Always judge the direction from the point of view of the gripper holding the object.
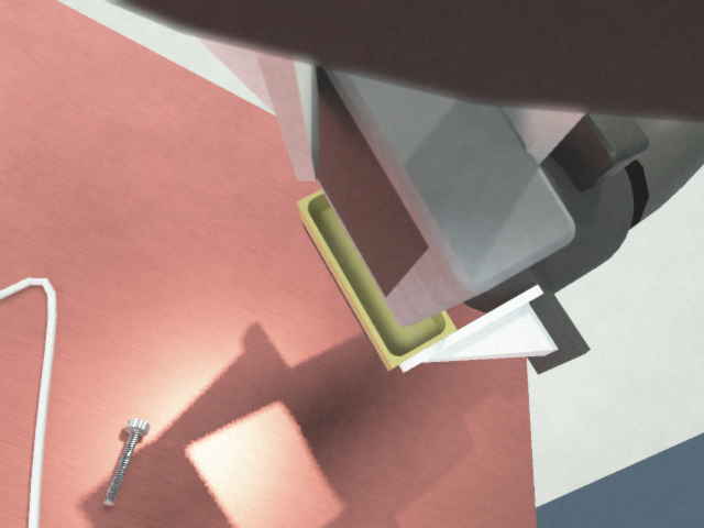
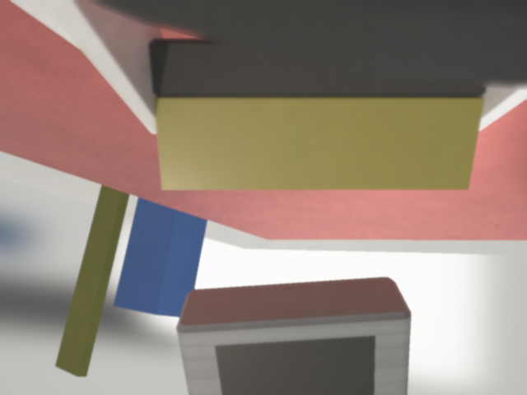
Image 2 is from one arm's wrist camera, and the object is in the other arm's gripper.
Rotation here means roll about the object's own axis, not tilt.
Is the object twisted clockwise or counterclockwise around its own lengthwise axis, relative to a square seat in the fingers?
counterclockwise

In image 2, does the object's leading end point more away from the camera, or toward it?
toward
